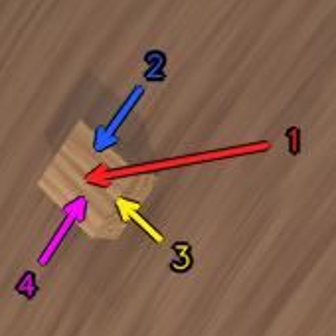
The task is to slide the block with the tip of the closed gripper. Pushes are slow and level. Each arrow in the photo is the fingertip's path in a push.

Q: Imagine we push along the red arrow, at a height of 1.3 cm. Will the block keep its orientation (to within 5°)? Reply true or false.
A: false
